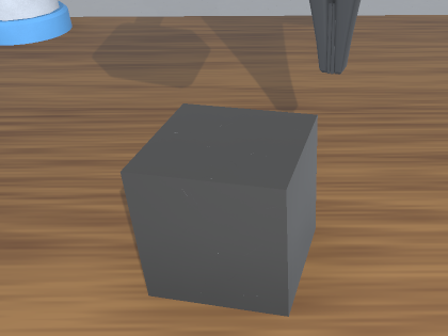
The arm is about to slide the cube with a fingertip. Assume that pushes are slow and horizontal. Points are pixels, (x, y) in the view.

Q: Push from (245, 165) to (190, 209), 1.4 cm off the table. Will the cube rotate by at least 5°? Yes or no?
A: Yes
